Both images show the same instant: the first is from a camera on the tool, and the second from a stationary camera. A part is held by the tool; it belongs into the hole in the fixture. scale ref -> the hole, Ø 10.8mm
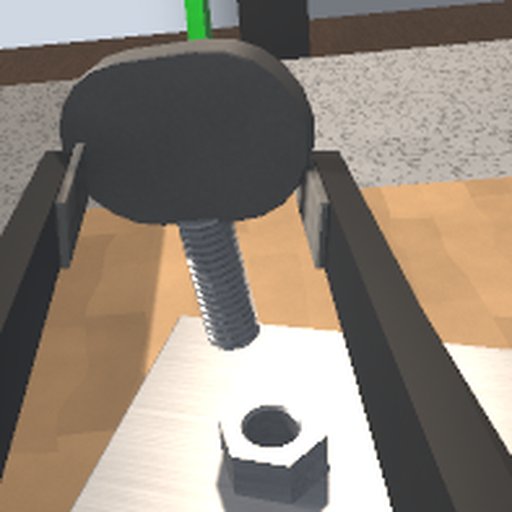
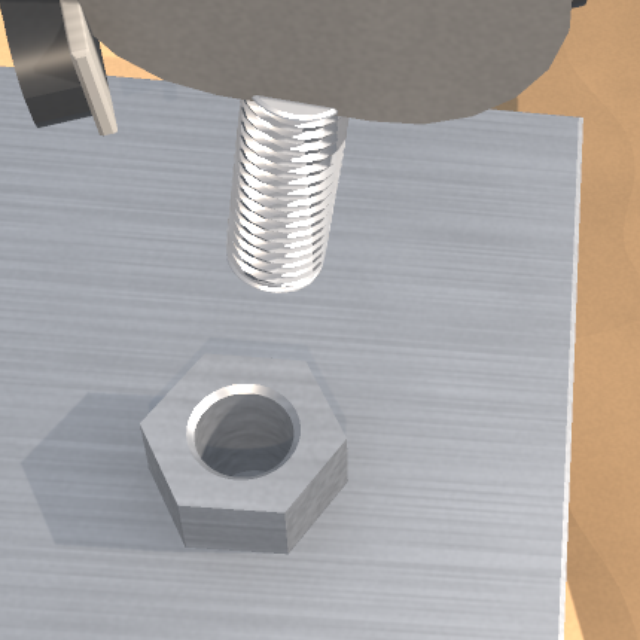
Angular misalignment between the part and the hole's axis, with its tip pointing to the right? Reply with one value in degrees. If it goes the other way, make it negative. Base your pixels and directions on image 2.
-7
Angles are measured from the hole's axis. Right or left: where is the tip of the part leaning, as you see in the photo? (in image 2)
left
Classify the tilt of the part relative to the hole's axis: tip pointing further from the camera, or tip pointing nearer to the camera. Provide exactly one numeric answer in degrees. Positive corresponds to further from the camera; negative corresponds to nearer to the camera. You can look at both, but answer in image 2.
-1
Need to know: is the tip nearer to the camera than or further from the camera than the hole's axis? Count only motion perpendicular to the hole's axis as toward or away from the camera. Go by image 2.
further
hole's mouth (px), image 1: (271, 425)
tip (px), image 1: (234, 334)
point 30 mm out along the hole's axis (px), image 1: (260, 298)
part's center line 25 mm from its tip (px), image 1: (203, 216)
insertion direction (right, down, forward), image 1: [0.11, 0.92, 0.37]
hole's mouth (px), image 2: (243, 431)
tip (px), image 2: (274, 256)
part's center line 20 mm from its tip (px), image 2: (293, 122)
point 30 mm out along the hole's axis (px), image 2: (225, 270)
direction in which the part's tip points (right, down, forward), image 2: [-0.23, 0.58, 0.78]
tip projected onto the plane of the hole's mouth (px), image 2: (285, 391)
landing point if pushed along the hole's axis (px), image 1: (245, 442)
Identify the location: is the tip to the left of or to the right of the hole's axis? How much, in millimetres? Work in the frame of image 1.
5.4 mm left
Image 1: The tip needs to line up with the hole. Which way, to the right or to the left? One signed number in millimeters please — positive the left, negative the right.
-5.4
